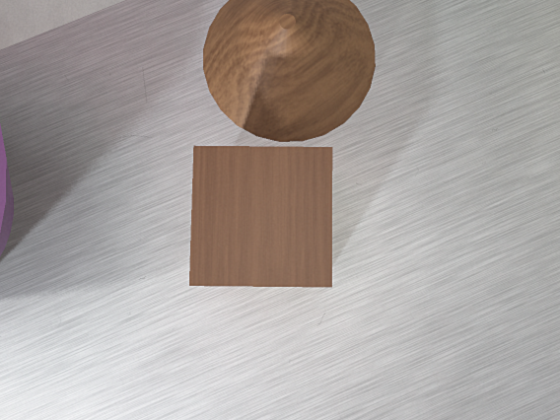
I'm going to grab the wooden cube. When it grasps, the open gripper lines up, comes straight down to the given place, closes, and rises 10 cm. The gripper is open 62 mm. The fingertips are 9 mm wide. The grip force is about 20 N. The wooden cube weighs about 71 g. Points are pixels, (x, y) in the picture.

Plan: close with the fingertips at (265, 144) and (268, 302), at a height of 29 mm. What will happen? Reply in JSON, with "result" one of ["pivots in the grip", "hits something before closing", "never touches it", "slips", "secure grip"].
{"result": "secure grip"}
